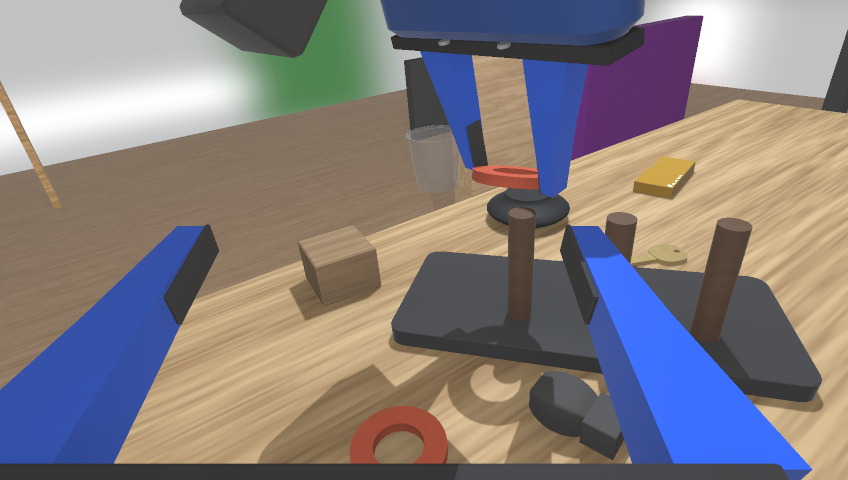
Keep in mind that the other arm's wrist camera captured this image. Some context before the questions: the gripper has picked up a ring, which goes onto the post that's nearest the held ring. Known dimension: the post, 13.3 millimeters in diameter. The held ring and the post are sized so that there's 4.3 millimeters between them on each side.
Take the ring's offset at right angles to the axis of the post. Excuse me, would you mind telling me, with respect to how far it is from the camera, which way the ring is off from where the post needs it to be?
Too far from the camera
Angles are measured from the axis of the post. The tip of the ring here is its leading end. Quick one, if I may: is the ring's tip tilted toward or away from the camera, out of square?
Toward
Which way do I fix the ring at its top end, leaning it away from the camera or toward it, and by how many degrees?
Toward the camera, 14°
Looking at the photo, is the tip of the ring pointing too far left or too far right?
It's pointing too far left.
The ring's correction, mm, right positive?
4 mm
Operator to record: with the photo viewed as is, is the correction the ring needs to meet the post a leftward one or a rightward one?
Rightward
